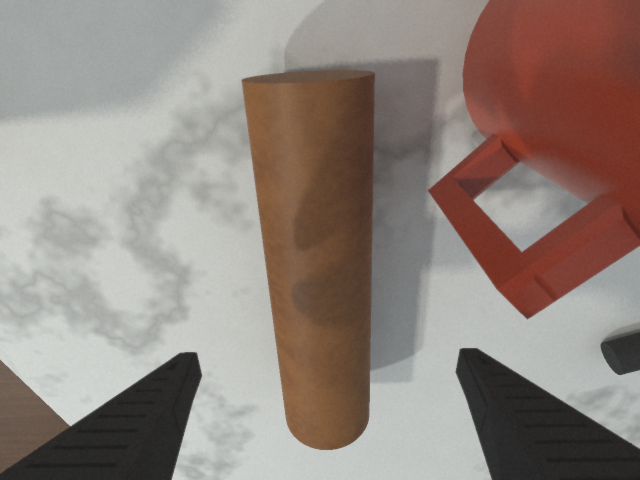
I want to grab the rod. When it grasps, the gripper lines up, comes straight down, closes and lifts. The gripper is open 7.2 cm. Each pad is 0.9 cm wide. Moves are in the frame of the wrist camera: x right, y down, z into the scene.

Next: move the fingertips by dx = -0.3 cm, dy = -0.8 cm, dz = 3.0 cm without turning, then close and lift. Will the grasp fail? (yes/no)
yes

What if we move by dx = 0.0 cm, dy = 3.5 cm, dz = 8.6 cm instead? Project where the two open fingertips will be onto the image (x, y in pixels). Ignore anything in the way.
(252, 378) and (396, 376)

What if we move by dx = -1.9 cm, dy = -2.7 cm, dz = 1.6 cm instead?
(157, 264) and (381, 259)

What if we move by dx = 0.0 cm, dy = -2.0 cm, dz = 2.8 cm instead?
(224, 282) and (429, 278)

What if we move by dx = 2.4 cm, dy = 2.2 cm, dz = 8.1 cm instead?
(300, 356) and (448, 353)

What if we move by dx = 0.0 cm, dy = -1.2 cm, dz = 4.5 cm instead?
(235, 297) and (416, 294)

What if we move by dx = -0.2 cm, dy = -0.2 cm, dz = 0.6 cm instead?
(198, 350) and (441, 346)
